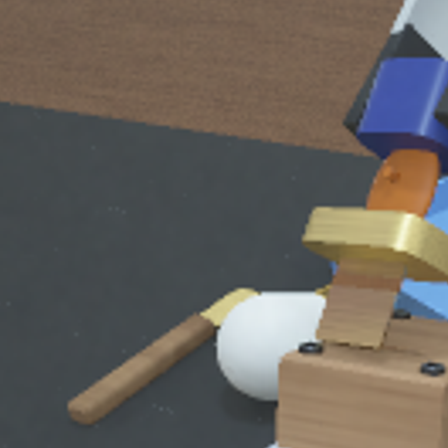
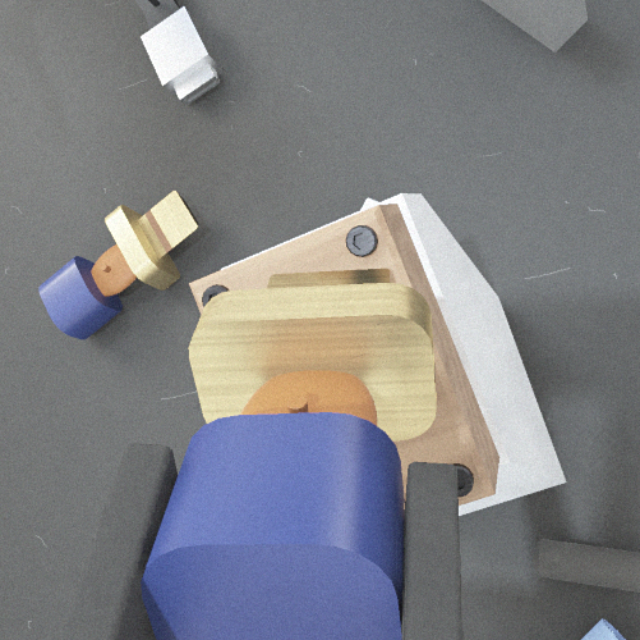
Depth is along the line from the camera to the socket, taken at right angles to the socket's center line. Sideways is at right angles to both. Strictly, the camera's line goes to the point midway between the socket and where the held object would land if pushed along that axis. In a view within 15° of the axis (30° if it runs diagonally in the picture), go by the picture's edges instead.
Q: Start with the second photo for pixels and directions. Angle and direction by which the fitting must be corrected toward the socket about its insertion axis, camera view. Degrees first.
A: 20° counterclockwise
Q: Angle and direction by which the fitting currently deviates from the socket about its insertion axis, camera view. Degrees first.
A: 20° clockwise
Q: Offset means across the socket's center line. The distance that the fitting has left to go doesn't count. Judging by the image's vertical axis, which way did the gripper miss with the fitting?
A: Up
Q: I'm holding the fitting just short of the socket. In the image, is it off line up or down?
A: up
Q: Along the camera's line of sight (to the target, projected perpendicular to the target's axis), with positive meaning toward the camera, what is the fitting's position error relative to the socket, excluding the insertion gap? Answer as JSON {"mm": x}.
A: {"mm": 6}
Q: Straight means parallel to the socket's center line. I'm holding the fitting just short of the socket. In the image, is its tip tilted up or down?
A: Up
